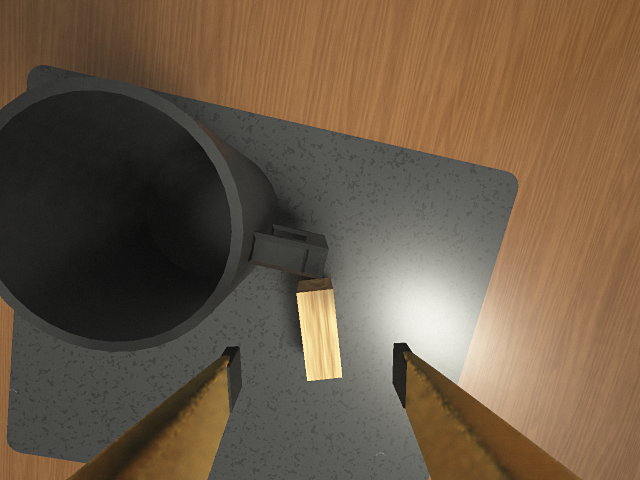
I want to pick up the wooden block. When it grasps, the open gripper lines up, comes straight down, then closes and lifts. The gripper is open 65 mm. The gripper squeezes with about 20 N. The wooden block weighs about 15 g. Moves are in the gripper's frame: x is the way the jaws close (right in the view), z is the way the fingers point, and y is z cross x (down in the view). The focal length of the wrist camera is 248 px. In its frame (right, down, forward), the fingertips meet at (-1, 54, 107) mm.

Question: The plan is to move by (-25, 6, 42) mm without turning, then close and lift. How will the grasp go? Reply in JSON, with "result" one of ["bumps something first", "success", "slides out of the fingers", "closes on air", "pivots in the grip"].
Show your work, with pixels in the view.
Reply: Open fingertips: (220, 331) and (328, 329)
Their height above the table: 15 mm
Way in: a finger hits the wooden block at (331, 351).
Answer: {"result": "bumps something first"}
